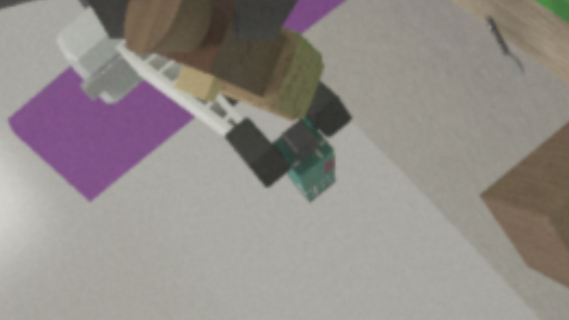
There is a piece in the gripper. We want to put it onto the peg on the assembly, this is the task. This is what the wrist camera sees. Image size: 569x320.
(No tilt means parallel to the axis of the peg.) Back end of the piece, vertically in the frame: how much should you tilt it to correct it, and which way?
5.9°, up
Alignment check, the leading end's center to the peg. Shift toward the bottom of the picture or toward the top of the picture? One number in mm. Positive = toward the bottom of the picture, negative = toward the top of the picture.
0.9
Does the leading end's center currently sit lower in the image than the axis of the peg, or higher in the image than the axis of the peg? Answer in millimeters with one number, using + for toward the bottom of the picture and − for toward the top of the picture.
-0.9
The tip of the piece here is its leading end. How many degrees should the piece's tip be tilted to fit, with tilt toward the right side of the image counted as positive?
-8.0°
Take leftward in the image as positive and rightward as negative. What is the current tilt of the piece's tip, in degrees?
-8.0°
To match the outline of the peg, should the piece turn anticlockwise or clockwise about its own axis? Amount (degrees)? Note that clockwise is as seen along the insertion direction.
27.4 degrees clockwise
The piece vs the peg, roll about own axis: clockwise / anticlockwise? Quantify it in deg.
27.4 degrees anticlockwise
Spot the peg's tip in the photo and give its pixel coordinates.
(299, 135)
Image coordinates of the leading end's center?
(287, 81)
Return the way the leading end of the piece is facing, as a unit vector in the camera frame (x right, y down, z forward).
[0.31, -0.08, 0.95]
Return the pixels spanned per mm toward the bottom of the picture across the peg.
3.2
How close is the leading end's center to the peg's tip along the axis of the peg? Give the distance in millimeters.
Hard to tell when looking along the axis: roughly 47 to 73 mm. A side view would settle it.
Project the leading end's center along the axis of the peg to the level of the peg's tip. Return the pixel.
(301, 132)
